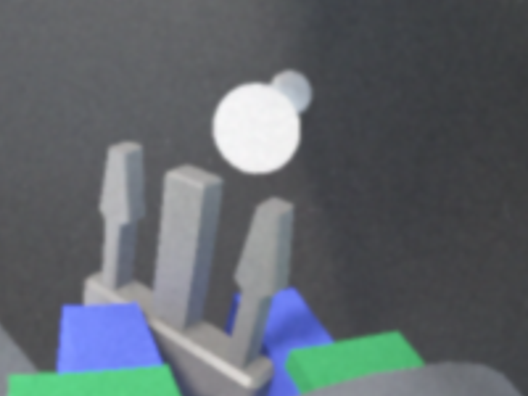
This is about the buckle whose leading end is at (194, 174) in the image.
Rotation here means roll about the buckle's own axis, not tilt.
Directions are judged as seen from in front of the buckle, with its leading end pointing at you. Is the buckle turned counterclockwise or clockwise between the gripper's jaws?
counterclockwise

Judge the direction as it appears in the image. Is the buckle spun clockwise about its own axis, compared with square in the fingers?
no
